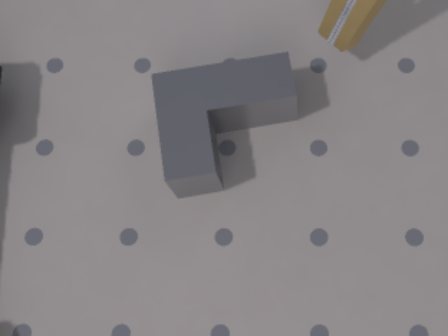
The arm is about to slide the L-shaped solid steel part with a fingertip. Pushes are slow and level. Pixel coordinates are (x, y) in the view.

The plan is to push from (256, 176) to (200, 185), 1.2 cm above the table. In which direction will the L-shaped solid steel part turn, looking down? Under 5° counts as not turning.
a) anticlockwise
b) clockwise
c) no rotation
b
